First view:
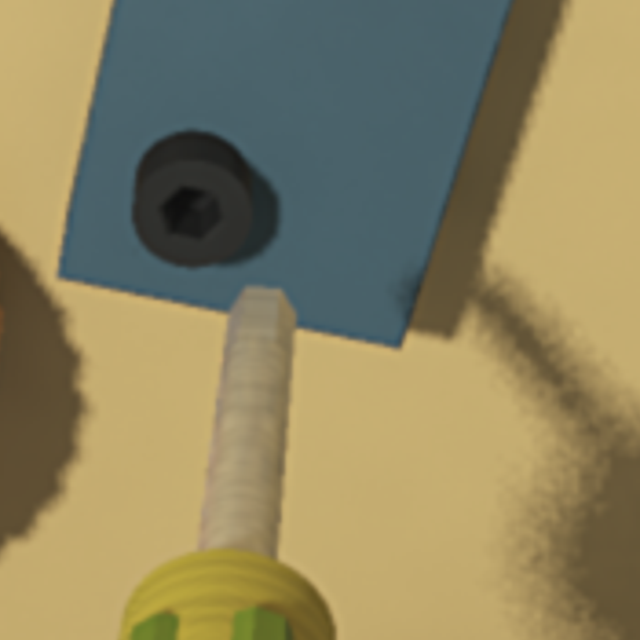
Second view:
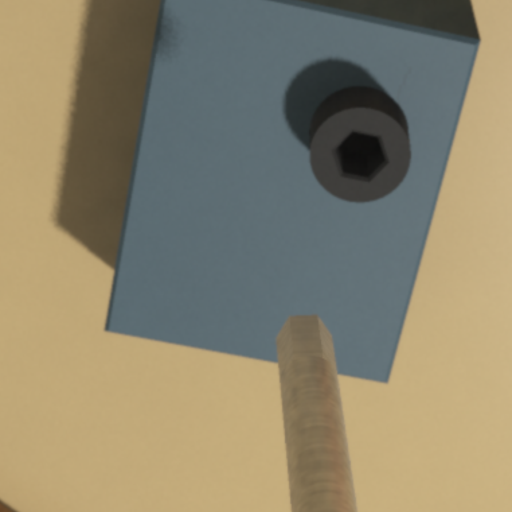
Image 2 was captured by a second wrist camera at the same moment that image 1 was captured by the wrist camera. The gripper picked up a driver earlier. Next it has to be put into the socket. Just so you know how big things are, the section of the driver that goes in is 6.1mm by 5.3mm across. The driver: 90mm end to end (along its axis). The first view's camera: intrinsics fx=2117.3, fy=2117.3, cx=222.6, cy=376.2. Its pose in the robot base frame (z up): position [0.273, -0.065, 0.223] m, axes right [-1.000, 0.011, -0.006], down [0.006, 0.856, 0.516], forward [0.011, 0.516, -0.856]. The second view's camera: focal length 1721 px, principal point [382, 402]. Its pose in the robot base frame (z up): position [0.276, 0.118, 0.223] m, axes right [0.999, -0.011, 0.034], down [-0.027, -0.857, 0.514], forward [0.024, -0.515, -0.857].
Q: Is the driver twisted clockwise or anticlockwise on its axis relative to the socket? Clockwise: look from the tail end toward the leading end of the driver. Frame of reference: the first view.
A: Anticlockwise

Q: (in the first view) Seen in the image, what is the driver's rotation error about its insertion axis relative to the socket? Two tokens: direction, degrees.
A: anticlockwise 13

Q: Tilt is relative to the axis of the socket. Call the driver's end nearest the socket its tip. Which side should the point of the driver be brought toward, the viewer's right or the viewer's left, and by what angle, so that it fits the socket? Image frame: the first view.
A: The viewer's left, 4°

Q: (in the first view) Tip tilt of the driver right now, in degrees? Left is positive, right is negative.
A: -4°

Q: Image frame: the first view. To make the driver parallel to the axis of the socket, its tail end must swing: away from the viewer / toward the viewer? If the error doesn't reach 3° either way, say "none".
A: none

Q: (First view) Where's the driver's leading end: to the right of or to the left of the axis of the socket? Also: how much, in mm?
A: 6.9 mm right

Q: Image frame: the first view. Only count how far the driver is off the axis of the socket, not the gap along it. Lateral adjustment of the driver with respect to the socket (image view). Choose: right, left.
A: Left

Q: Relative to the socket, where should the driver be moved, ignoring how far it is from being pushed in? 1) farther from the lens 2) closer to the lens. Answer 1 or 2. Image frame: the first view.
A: 1

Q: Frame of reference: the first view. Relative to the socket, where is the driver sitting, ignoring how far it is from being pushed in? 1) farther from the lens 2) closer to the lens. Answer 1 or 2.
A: 2

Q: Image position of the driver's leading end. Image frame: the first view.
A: [262, 311]

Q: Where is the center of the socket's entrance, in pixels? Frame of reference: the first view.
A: [192, 215]

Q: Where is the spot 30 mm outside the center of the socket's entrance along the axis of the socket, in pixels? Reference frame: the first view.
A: [185, 362]

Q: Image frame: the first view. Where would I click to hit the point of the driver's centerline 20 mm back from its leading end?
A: [249, 433]

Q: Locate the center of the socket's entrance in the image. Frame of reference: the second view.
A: [360, 156]

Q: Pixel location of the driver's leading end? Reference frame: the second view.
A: [303, 335]

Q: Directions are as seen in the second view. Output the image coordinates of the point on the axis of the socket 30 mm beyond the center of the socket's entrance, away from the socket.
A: [366, 264]

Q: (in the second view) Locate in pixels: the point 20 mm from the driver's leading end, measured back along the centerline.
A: [315, 431]

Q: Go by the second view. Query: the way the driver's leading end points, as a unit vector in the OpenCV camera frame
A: [-0.10, -0.51, 0.85]

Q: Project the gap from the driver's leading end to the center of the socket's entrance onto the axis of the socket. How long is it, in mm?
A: 32.9 mm

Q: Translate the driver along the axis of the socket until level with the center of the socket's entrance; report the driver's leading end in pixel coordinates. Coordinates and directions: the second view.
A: [305, 208]

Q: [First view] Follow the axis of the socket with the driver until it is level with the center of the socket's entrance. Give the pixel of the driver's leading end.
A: [259, 154]
